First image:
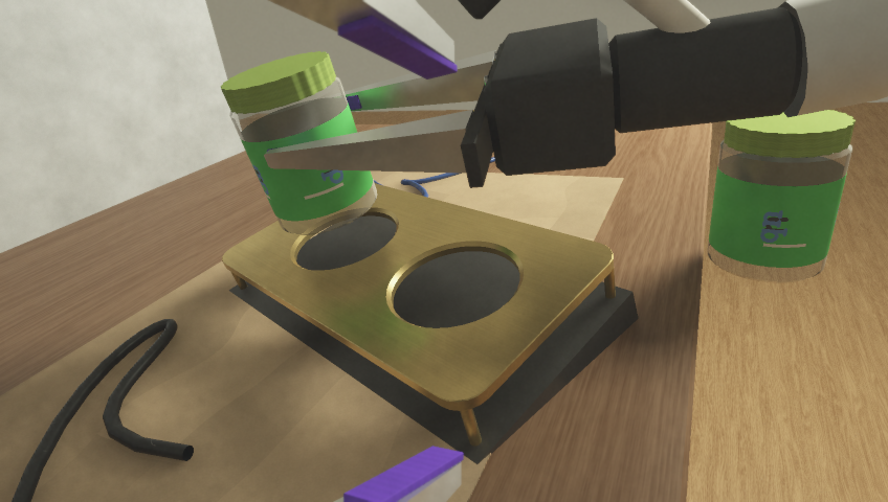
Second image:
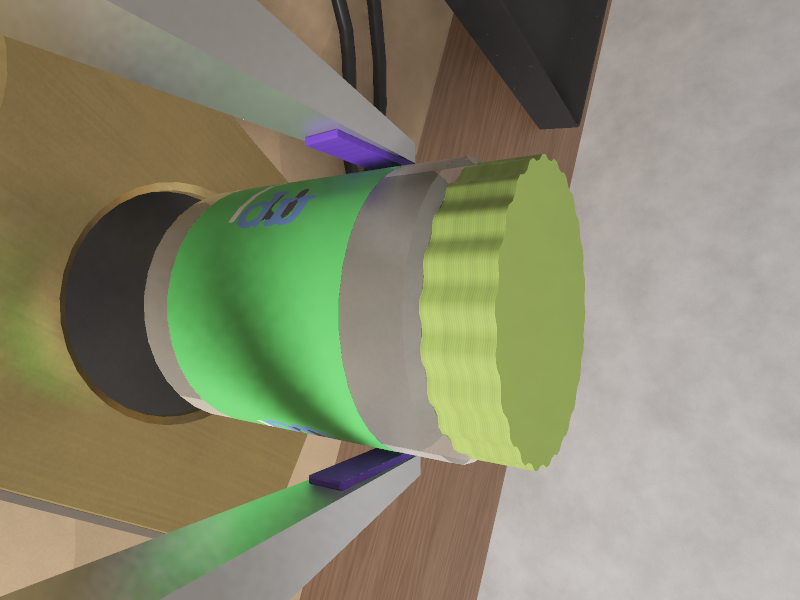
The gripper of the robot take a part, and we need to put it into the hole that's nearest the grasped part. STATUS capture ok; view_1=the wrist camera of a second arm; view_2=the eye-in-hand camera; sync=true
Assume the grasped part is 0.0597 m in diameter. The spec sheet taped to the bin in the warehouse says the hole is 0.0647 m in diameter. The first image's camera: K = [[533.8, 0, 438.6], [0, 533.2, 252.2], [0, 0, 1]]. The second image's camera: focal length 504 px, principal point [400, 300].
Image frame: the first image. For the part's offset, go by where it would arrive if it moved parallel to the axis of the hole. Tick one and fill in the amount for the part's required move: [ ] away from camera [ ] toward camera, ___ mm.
Toward camera, 1 mm
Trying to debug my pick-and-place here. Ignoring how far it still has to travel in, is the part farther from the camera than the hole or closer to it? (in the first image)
Farther
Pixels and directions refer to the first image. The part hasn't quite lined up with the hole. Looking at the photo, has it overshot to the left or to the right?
It has overshot to the left.
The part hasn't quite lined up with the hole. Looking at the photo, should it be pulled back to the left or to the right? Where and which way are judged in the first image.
It should be pulled back to the right.
